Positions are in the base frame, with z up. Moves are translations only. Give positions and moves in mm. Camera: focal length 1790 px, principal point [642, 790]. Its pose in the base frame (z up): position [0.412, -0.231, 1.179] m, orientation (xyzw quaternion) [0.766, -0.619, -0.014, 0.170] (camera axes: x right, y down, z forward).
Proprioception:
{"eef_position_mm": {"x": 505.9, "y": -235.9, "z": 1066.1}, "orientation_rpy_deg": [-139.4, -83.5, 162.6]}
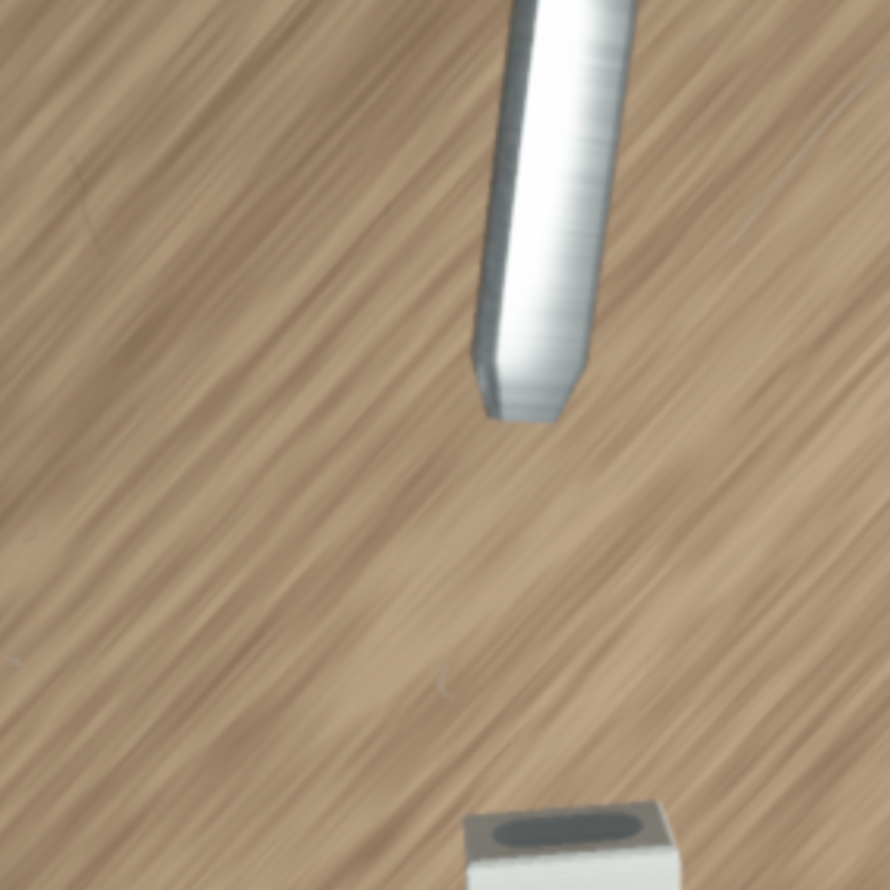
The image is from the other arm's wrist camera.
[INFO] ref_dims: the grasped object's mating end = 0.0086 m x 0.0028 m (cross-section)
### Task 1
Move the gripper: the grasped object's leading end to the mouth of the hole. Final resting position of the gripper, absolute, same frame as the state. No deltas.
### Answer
{"x": 477.9, "y": -245.8, "z": 1064.5}
